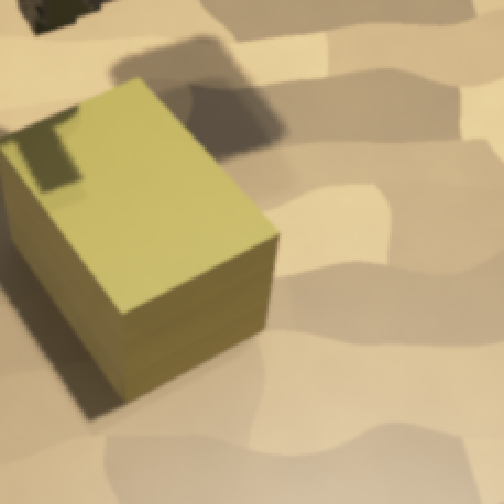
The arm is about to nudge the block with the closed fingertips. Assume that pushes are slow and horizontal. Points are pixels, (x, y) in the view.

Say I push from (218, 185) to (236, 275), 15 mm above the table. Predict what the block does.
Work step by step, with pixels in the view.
In the view, it goes mostly down.
The center of mass is at (132, 236). Projected to the push's height, it's at (132, 256).
The push's line passes right of the center of mass.
Pushing down, right of the center of mass, turns it clockwise.
Answer: It slides, and turns clockwise by about 10° (seen from above).
